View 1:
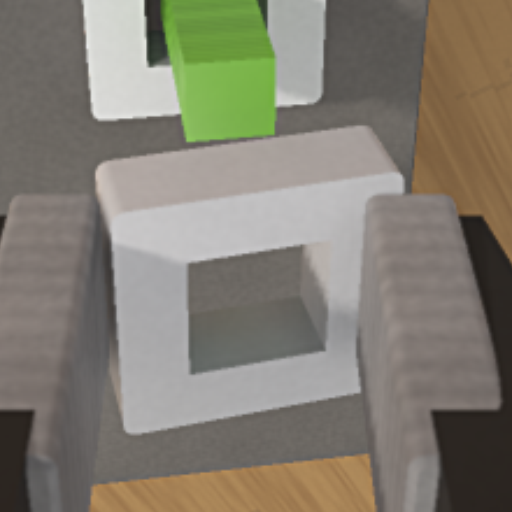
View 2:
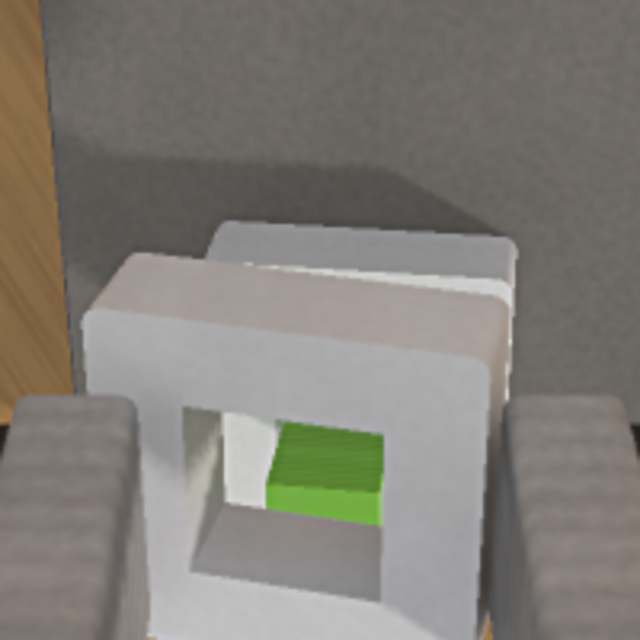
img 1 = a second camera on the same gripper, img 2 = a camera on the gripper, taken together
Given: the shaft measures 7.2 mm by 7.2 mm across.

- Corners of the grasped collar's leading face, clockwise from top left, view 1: (94, 160), (372, 121), (357, 332), (109, 376)
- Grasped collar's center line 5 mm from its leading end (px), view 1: (252, 293)
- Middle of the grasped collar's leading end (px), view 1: (236, 253)
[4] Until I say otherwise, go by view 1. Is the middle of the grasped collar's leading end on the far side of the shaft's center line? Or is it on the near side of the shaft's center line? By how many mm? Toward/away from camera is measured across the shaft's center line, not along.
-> 10.7 mm to the far side
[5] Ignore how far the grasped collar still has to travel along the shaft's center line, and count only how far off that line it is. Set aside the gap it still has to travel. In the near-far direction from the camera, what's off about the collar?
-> It's too far from the camera.
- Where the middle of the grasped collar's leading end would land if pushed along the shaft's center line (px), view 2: (327, 387)
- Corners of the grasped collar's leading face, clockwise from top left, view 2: (126, 247), (513, 294), (492, 616), (145, 560)
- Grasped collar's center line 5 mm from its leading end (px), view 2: (291, 486)
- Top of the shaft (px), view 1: (230, 100)
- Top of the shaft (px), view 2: (322, 535)
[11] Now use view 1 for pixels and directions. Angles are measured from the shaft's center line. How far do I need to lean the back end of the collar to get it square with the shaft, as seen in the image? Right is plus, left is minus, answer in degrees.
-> -6°
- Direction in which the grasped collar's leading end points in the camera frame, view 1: [-0.25, -0.53, 0.81]
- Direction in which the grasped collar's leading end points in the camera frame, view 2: [0.25, -0.48, 0.84]
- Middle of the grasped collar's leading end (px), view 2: (314, 437)
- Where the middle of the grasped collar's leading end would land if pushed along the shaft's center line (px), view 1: (226, 212)
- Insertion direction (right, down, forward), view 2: [0.14, -0.48, 0.87]
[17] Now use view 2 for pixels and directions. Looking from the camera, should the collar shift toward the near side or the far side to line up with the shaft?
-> Far side
